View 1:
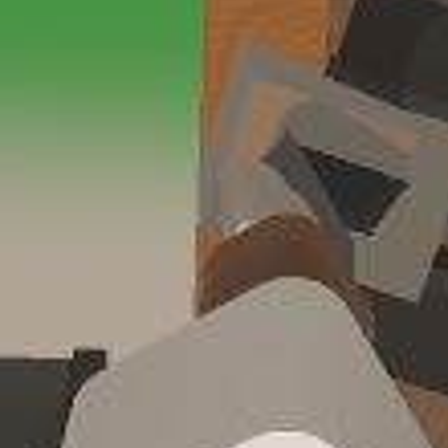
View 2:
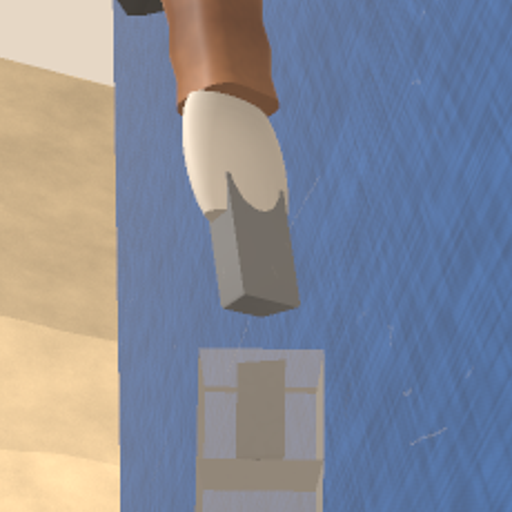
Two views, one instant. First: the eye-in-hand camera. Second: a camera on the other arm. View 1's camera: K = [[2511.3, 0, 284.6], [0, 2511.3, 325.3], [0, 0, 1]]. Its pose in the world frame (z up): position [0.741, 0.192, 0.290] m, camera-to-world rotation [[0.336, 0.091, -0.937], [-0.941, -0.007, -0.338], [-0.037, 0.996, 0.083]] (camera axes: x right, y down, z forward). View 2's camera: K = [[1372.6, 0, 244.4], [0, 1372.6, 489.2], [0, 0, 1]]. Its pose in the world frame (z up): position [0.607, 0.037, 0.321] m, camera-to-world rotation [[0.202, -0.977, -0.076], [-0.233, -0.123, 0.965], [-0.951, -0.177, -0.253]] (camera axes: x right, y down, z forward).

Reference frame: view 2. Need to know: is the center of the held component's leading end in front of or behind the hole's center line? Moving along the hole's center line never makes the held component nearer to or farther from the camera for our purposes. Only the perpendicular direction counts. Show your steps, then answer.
Tip at [257, 307], hole at [261, 372]
Gap along the axis ≈ 6.2 mm
Pushed straight in, it lands at [256, 381]
Its miss has a component of 8.9 px away from the viewer
Scale that way ≈ 3.26 px/mm
Offset = 8.9 / 3.26 = 2.7 mm
Answer: behind
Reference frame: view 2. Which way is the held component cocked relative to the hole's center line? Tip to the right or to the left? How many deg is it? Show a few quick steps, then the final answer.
Tip at [257, 307]
20 mm back along its center line: [224, 80]
If it were straight, that would be at [260, 77]
The difference has a component of 36.2 px to the left
At about 11.95 px/mm, that's 36.2 / 11.95 = 3.0 mm
Its tail end leans asin(3.0 / 20) = 9° that way, so its tip points to the right
Answer: right, 9 degrees
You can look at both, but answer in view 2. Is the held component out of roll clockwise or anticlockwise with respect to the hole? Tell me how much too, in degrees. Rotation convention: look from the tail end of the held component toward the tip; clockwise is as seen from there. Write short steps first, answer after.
Across its tip, its midline runs from [241, 313] to [273, 300]
Matched to the hole, that would run from [236, 309] to [278, 304]
So it's rolled about 41° clockwise
Answer: clockwise, 41 degrees
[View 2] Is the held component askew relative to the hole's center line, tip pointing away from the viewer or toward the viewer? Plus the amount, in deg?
toward, 1 degree
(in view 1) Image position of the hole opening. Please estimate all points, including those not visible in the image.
[336, 191]
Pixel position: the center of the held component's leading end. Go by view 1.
[294, 198]
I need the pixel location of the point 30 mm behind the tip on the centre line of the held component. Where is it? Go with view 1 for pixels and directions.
[285, 397]
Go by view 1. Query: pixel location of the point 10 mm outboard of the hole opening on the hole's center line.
[348, 218]
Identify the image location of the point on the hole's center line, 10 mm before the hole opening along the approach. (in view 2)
[262, 250]
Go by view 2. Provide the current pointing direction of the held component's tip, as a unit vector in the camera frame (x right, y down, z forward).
[0.14, 0.97, -0.19]
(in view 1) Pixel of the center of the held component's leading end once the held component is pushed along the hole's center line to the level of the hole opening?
[288, 182]
